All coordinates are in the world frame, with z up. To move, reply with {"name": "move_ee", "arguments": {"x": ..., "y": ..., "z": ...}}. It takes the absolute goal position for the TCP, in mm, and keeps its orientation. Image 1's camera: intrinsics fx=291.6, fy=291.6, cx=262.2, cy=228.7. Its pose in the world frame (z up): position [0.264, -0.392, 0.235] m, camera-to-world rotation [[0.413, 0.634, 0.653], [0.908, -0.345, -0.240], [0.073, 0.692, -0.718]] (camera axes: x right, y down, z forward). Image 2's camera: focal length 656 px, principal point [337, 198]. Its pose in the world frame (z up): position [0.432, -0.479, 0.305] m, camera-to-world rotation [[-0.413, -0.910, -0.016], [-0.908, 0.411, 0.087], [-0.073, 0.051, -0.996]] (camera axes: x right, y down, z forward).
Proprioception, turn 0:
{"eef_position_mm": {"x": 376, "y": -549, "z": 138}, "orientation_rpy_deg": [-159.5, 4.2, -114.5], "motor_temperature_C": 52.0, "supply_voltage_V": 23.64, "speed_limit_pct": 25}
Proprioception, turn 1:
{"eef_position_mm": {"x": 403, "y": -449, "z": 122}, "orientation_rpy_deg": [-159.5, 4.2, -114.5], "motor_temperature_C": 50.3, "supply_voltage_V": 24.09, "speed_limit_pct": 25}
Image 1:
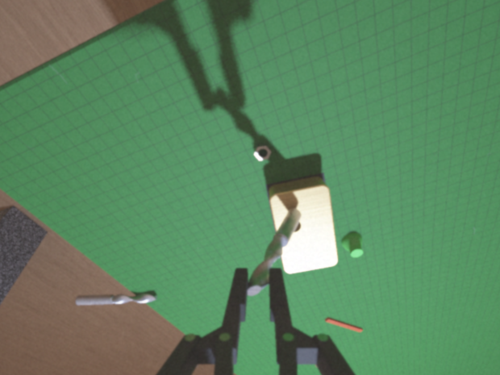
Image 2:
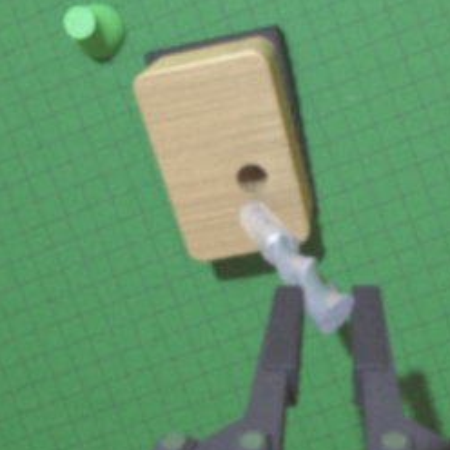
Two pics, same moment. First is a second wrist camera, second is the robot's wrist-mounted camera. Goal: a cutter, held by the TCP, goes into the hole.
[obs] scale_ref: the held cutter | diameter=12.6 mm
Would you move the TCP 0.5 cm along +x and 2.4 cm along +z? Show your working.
Now at {"x": 403, "y": -449, "z": 122}
Move by {"x": 5, "y": 0, "z": 24}
x: 403 + 5 = 408
y: -449 + 0 = -449
z: 122 + 24 = 146
=> {"name": "move_ee", "arguments": {"x": 408, "y": -449, "z": 146}}

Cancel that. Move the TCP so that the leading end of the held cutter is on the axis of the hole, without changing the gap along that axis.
{"name": "move_ee", "arguments": {"x": 415, "y": -454, "z": 127}}

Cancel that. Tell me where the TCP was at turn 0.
{"x": 376, "y": -549, "z": 138}
